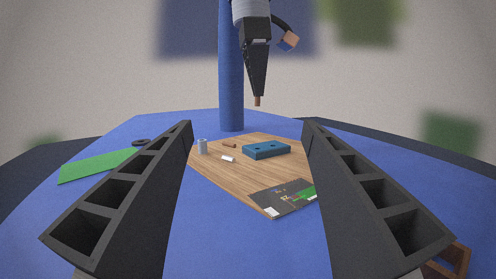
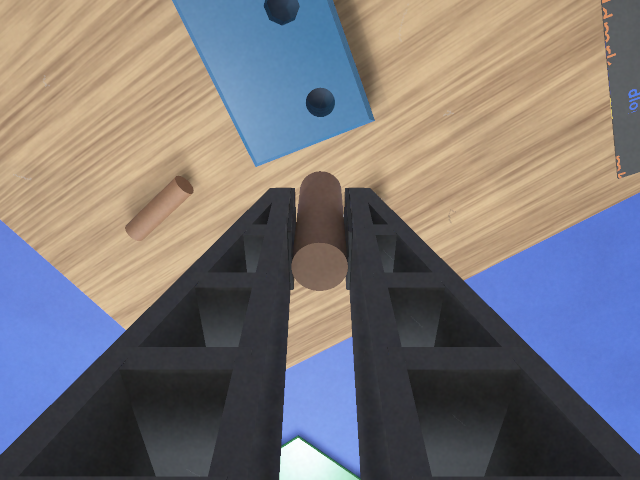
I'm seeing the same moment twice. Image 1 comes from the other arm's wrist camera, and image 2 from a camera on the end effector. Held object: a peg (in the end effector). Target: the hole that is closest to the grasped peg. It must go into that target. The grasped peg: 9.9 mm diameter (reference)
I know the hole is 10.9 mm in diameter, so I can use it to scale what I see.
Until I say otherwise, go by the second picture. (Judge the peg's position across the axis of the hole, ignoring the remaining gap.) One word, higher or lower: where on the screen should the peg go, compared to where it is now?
higher
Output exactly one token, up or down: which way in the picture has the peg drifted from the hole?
down
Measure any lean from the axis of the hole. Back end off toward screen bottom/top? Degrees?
Toward screen top, 2°
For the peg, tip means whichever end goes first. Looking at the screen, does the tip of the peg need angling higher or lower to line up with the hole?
Higher
